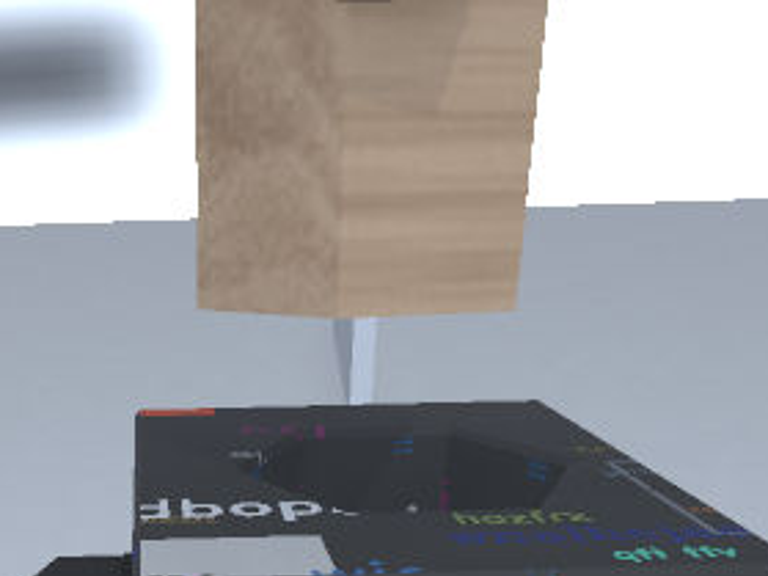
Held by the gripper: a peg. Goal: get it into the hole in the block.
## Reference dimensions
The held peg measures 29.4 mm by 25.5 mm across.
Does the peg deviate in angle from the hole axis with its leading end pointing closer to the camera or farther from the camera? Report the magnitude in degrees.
Closer, 3°
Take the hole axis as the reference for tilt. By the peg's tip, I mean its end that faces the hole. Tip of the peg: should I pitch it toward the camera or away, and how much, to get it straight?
Away, 3°
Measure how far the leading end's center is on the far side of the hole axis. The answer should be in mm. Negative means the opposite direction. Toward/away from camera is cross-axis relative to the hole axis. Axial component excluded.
-3.3
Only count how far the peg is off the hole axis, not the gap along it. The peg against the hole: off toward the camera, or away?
toward the camera
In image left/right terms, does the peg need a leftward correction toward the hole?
No
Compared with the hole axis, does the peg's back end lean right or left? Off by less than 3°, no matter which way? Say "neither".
neither
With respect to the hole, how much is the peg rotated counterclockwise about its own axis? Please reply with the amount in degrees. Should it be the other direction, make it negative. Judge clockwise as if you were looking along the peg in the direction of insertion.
12
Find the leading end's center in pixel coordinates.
x=361, y=302
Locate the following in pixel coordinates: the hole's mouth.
x=405, y=463
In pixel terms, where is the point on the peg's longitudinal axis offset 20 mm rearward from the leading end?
x=374, y=35
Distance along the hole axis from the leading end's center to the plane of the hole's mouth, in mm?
14.9 mm
